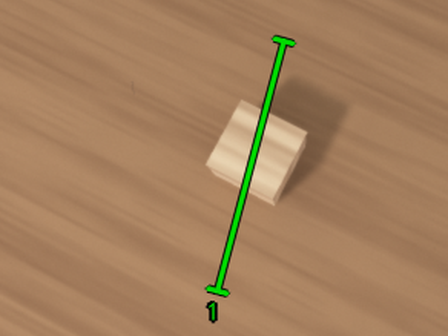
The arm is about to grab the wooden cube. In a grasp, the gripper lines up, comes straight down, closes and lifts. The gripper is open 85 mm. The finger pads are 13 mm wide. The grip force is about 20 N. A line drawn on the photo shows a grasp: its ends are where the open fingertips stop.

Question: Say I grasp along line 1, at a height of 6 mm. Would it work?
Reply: Yes
